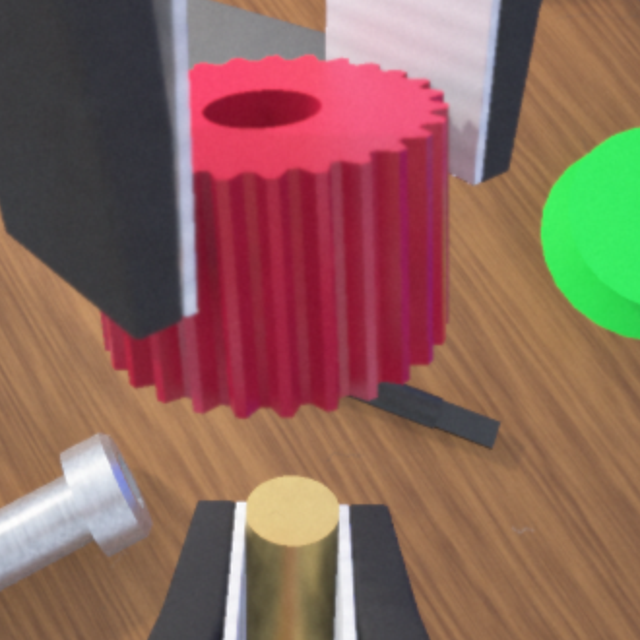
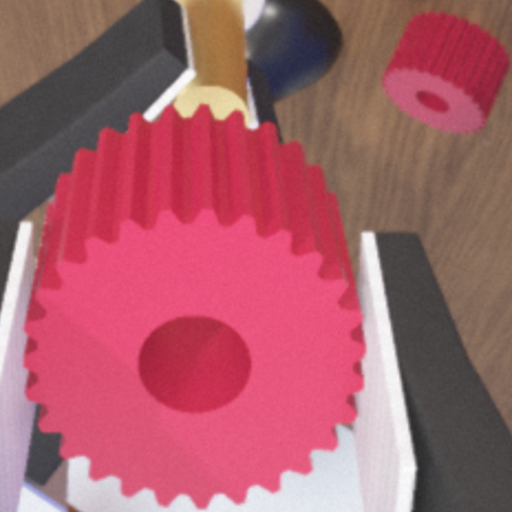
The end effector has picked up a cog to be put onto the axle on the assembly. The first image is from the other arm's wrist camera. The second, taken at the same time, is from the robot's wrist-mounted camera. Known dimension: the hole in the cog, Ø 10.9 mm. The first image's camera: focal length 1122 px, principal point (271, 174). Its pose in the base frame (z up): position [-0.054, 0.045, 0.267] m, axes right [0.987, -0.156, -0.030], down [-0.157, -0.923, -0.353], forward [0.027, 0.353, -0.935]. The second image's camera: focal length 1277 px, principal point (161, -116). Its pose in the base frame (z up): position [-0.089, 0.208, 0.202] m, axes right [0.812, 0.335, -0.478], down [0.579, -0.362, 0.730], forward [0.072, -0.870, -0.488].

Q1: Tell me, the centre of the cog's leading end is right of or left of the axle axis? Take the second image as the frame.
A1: Left
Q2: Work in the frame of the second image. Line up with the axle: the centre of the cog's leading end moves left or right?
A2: Right
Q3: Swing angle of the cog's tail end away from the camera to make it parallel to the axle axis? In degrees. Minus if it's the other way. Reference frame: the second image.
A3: 7
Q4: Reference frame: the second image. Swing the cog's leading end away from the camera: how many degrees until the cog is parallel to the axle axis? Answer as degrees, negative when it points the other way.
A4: -7
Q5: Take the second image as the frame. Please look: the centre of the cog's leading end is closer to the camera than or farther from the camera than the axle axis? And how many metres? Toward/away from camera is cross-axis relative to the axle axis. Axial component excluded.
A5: Closer, 0.0010 m
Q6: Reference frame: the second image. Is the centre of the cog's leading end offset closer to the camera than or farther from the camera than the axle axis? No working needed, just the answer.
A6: Closer
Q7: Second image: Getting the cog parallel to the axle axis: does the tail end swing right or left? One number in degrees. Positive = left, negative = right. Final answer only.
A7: 1
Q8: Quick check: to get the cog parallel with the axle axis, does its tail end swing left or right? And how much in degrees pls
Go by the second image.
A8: Left, 1 deg
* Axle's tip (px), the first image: (292, 509)
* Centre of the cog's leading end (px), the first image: (275, 319)
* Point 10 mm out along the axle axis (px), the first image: (293, 438)
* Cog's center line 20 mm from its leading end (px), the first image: (263, 126)
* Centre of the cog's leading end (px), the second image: (193, 239)
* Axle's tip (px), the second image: (209, 119)
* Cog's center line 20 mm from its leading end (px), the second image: (194, 353)
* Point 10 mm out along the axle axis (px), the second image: (209, 165)
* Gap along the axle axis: 0.0254 m
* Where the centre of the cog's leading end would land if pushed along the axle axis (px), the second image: (196, 113)
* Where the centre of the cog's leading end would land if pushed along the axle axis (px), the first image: (274, 512)
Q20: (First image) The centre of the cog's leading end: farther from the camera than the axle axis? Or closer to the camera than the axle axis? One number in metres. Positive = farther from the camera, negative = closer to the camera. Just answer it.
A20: -0.0004
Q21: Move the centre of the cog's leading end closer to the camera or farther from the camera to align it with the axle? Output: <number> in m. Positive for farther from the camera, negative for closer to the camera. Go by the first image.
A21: 0.0004
